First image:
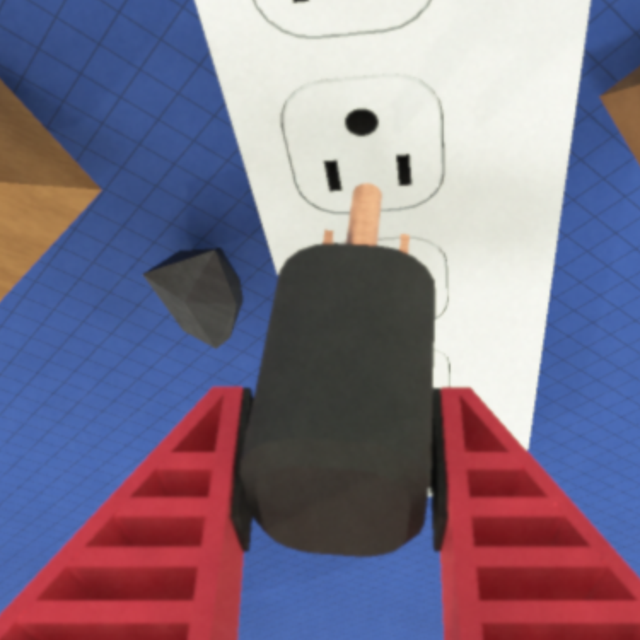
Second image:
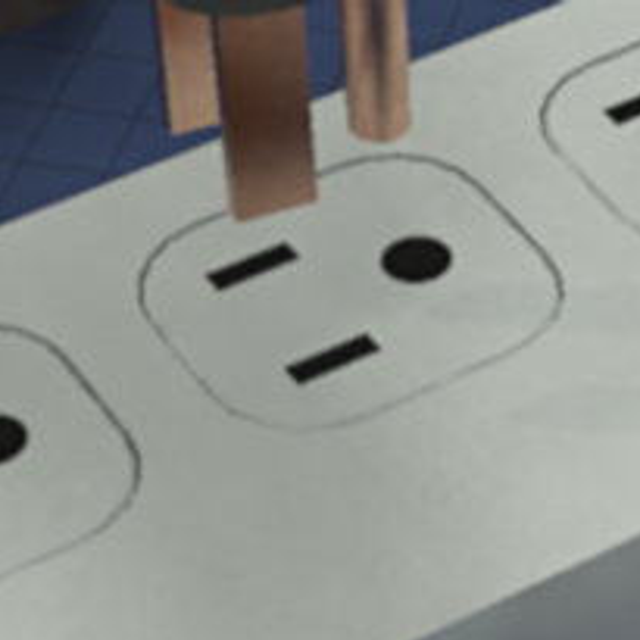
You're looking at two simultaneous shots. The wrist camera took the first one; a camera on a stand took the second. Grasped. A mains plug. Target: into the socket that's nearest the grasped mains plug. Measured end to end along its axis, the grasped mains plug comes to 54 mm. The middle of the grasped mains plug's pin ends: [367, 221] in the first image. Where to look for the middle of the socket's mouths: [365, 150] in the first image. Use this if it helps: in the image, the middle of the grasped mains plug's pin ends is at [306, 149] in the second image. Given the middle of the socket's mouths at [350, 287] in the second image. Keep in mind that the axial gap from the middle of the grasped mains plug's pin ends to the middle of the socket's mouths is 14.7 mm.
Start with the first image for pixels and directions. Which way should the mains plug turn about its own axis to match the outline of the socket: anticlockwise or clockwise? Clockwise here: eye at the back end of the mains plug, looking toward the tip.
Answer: Anticlockwise
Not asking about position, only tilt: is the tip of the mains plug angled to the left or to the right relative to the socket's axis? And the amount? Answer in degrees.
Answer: 4° right
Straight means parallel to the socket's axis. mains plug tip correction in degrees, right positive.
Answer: -4
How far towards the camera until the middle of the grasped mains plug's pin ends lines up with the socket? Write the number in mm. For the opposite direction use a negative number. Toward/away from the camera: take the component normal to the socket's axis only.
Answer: 2
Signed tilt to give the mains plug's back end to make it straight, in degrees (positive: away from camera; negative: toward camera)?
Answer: +4°
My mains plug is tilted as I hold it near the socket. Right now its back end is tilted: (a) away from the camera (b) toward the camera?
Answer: b
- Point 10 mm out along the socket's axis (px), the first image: [365, 191]
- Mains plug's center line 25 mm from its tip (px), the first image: [354, 336]
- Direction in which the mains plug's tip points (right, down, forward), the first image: [0.08, -0.80, 0.60]
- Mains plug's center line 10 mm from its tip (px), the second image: [296, 31]
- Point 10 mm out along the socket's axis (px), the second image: [338, 186]
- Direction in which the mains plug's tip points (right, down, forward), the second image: [-0.04, 0.73, 0.69]
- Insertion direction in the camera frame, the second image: [-0.02, 0.66, 0.76]
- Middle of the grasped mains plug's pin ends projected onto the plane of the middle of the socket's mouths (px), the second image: [325, 298]
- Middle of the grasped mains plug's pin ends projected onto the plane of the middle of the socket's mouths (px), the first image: [367, 160]
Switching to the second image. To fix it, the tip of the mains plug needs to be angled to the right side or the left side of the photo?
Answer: It needs to be angled to the right side.
